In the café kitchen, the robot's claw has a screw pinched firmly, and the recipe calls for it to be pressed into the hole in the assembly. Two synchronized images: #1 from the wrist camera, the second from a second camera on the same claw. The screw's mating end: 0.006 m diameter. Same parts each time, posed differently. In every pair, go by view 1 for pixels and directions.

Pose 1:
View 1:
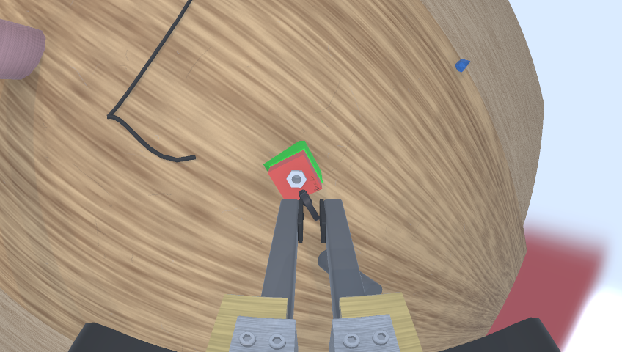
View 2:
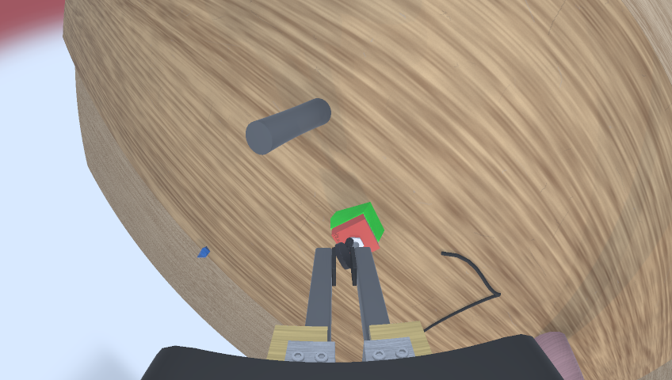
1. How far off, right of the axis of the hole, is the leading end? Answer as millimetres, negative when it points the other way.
4.9
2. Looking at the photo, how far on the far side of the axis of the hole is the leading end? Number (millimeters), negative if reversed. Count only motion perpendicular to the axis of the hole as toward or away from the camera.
6.9
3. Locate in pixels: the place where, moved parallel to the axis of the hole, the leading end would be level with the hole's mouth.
[302, 189]
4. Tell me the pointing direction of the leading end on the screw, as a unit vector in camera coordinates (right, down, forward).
[-0.24, -0.33, 0.91]

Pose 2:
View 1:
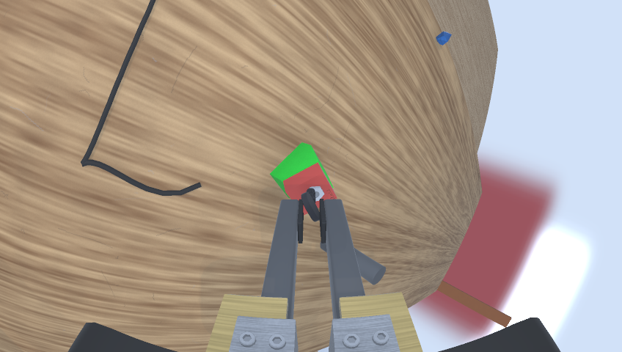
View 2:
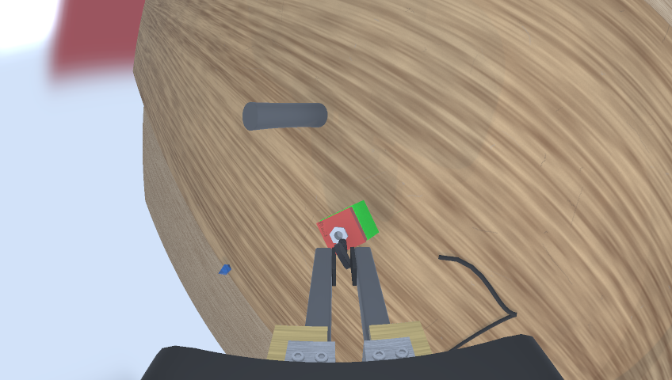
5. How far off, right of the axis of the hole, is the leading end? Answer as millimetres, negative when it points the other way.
-1.8
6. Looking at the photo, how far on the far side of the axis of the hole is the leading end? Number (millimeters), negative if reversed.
-5.2
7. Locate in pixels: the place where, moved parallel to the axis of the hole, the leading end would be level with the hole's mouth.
[310, 190]
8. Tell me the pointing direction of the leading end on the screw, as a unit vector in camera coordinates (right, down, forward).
[0.00, -0.38, 0.92]
